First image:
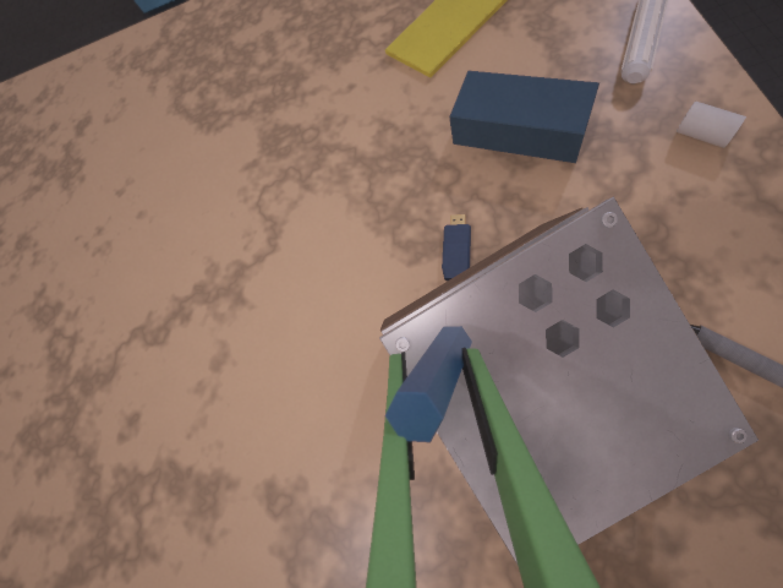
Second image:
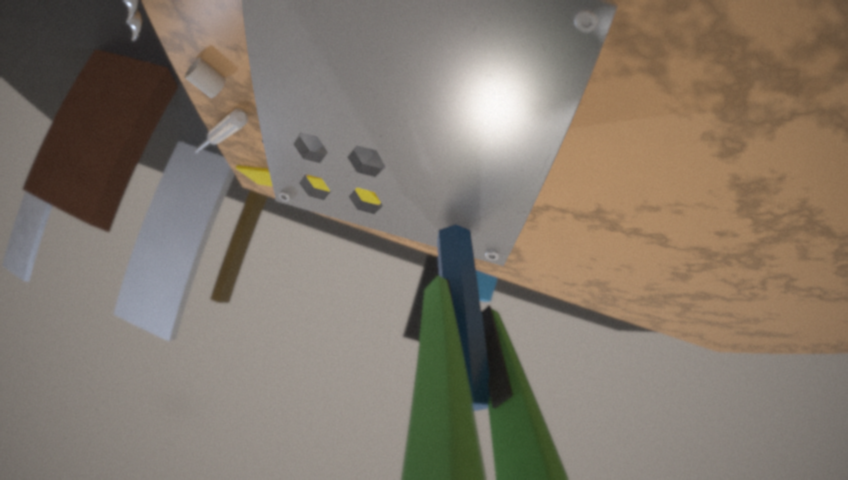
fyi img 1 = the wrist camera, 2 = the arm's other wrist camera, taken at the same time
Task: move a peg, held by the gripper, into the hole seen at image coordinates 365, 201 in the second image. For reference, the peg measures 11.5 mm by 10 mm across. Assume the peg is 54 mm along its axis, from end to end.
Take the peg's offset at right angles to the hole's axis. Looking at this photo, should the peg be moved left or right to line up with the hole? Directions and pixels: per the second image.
It should be moved left.

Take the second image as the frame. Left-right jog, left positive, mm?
30.1 mm

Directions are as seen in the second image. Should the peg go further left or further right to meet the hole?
left

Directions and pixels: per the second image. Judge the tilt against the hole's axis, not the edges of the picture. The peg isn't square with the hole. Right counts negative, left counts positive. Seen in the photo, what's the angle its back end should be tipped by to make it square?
17°

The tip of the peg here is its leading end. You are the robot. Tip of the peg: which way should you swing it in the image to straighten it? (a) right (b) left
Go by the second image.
a
